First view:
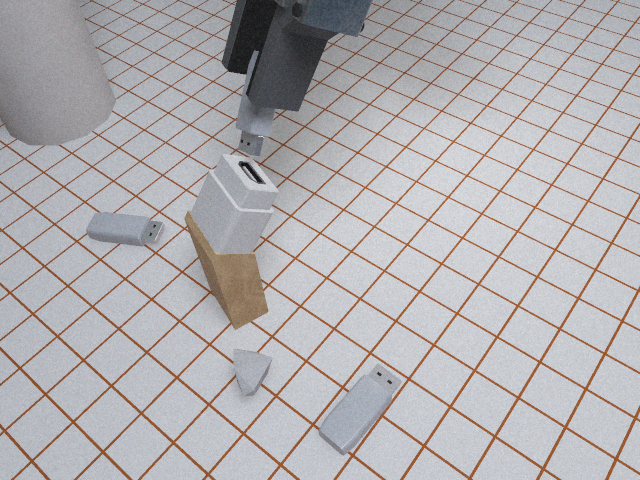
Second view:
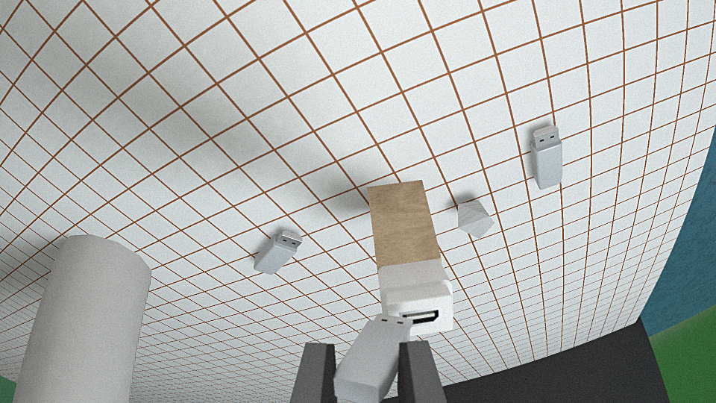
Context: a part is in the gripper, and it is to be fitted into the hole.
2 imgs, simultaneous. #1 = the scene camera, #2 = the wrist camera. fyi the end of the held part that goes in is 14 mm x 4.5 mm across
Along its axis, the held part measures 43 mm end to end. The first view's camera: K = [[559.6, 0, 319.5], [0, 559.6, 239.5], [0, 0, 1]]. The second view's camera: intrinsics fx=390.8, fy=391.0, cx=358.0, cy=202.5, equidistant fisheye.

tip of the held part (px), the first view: (247, 152)
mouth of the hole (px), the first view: (250, 172)
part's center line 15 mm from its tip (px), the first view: (254, 119)
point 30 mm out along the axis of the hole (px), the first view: (280, 112)
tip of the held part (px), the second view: (395, 320)
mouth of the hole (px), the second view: (420, 317)
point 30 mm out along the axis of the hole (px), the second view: (432, 361)
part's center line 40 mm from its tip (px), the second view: (359, 386)
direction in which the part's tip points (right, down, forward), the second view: [0.35, -0.26, 0.90]
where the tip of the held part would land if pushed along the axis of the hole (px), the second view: (394, 316)
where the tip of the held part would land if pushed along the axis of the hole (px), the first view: (244, 159)
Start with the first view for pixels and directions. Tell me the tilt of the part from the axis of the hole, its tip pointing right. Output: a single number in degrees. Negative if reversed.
+13
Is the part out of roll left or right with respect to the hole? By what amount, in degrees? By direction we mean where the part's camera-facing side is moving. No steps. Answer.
left, 7°
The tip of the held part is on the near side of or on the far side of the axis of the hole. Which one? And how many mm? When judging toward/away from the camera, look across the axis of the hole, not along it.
far side, 9.5 mm
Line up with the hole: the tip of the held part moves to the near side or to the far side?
near side
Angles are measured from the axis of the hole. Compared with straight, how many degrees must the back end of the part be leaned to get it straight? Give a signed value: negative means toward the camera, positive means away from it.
-16°
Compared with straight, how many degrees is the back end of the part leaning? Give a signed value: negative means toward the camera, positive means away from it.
+16°
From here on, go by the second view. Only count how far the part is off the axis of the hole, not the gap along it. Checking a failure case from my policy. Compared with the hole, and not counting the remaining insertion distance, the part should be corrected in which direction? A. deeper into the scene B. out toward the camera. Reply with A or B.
A
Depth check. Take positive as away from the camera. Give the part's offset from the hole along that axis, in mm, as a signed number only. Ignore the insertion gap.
-3.4
